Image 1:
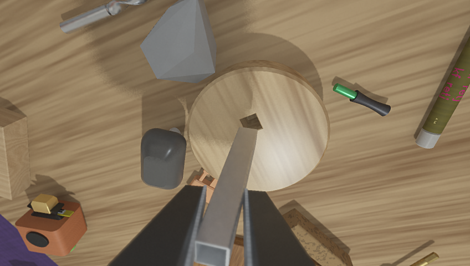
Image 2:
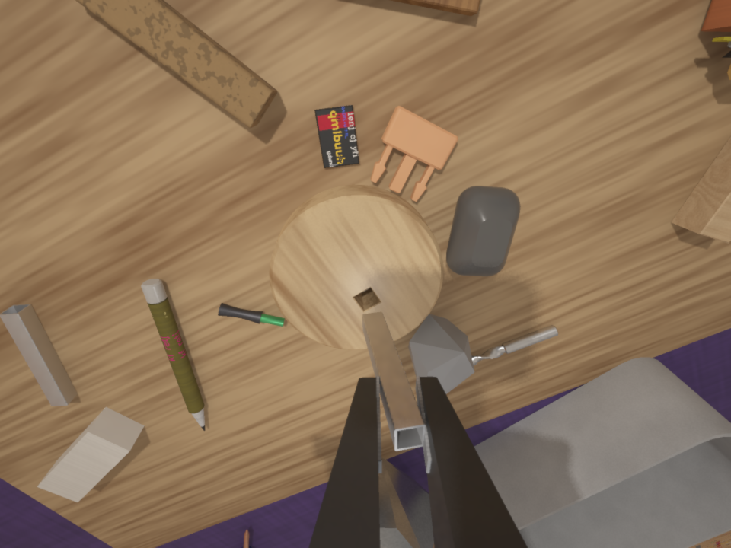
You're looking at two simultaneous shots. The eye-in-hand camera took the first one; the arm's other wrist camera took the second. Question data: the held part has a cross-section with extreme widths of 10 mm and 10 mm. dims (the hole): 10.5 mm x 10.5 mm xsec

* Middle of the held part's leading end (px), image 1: (247, 136)
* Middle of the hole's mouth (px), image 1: (250, 124)
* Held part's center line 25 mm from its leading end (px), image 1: (238, 164)
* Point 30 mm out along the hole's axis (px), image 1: (248, 151)
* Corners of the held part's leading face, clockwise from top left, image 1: (238, 126), (257, 129), (255, 145), (237, 142)
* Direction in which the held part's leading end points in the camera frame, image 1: [0.20, -0.47, 0.86]
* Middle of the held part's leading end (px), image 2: (372, 321)
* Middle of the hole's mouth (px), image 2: (367, 299)
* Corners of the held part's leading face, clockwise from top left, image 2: (361, 314), (382, 311), (383, 328), (362, 331)
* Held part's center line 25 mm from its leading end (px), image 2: (383, 354)
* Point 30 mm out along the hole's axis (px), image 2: (371, 334)
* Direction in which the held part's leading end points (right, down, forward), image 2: [-0.16, -0.44, 0.89]
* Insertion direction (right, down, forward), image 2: [-0.06, -0.46, 0.89]
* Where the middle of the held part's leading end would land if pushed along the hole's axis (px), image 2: (369, 302)
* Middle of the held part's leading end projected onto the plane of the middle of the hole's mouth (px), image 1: (248, 121)
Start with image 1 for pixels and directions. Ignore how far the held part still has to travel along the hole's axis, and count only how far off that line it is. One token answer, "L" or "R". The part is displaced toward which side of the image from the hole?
L
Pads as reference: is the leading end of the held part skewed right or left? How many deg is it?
10° right
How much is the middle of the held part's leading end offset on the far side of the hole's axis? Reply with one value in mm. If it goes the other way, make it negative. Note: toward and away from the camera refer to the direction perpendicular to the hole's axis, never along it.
-1.5
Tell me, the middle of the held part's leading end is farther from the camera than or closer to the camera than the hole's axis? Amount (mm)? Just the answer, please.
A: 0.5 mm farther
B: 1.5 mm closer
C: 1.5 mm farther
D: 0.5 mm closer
B
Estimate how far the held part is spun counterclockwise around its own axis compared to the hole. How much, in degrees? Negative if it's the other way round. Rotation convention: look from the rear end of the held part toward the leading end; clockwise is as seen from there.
-29
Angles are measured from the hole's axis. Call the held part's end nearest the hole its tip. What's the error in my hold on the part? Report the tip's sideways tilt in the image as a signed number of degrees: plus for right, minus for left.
6°
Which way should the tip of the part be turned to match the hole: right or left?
Left
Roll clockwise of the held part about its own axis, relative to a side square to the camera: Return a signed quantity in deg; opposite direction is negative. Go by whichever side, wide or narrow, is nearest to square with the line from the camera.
-10
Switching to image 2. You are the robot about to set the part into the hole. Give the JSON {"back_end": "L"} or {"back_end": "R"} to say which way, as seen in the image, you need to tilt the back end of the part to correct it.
{"back_end": "L"}
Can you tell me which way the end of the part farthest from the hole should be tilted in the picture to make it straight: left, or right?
Left
